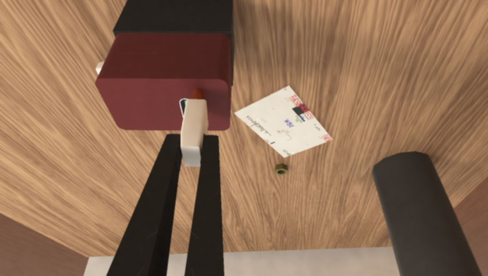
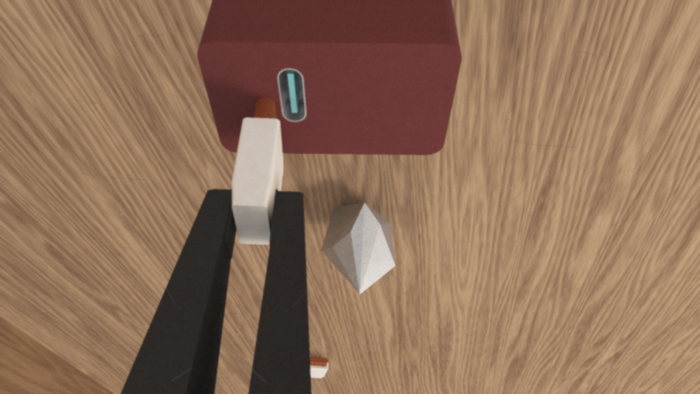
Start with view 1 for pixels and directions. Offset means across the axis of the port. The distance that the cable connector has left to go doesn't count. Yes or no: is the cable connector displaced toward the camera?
Yes
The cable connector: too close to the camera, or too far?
Too close
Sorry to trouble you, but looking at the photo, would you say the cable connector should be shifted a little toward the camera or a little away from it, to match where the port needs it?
away
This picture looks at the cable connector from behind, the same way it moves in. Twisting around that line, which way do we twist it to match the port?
Counterclockwise.
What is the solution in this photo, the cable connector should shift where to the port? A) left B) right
A
